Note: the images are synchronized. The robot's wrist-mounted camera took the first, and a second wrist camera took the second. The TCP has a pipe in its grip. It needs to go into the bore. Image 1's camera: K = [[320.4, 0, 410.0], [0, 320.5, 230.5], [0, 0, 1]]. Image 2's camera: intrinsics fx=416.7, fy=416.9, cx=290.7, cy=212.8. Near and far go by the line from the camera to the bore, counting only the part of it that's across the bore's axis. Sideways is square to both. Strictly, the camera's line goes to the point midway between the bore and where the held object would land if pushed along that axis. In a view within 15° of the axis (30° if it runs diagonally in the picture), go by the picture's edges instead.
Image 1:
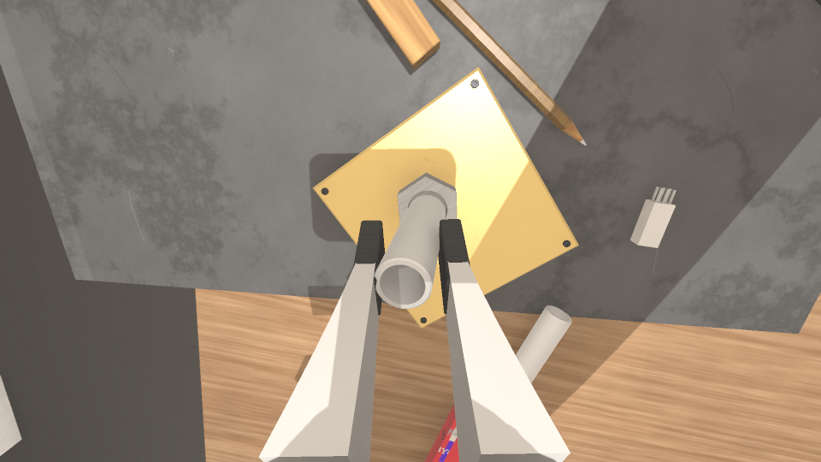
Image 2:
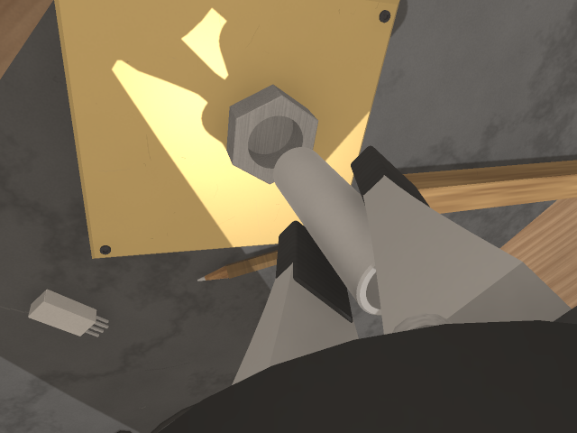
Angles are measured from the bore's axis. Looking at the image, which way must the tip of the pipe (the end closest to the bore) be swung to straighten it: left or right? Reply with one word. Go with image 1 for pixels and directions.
left
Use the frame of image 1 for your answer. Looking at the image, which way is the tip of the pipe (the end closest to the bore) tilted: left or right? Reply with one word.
right
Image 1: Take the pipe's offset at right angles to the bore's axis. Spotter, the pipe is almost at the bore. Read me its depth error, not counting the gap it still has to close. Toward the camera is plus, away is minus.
+4 mm
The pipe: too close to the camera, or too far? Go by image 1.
Too close
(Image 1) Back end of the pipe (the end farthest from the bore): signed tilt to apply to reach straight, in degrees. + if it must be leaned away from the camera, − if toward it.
-4°
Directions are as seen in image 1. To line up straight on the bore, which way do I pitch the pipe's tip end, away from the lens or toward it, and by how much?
Away from the lens, 4°
